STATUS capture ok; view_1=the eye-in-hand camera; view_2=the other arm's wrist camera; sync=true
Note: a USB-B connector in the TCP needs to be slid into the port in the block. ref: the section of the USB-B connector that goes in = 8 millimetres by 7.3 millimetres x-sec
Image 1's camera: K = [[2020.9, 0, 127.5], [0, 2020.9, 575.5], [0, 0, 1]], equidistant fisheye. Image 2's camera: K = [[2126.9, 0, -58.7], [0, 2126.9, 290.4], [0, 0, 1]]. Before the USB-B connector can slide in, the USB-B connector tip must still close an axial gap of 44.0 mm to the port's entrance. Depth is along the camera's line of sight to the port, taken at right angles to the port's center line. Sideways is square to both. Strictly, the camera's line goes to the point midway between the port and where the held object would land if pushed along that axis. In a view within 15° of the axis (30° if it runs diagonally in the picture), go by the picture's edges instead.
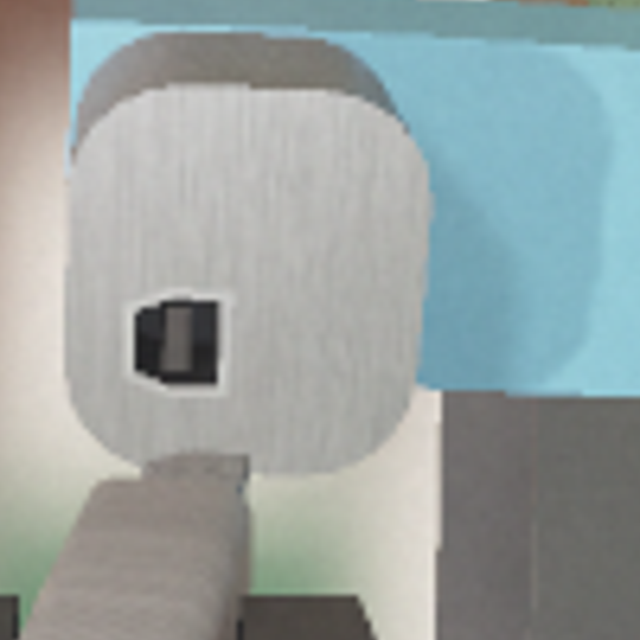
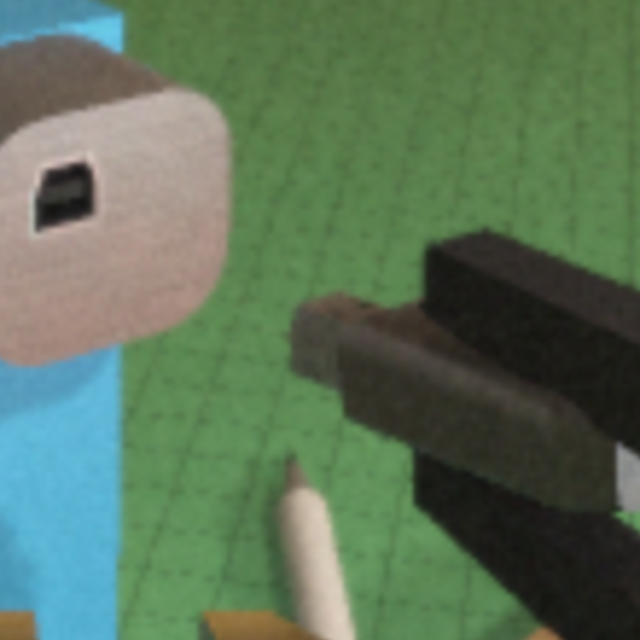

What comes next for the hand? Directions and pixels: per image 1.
Tilt the USB-B connector's rear end 10.3 degrees right, pivoting on its tip. Shift the USB-B connector 0.6 mm left and 3.9 mm to the far side. Then guide it straight in.
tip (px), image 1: (196, 502)
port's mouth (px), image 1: (177, 342)
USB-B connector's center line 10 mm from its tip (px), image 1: (173, 563)
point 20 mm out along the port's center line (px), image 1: (183, 425)
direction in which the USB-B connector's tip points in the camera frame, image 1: [0.18, -0.44, 0.88]
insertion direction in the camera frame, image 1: [0.00, -0.44, 0.90]
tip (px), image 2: (319, 330)
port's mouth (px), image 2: (66, 194)
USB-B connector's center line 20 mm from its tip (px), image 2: (447, 377)
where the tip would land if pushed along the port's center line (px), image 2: (93, 188)
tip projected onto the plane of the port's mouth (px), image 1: (180, 301)
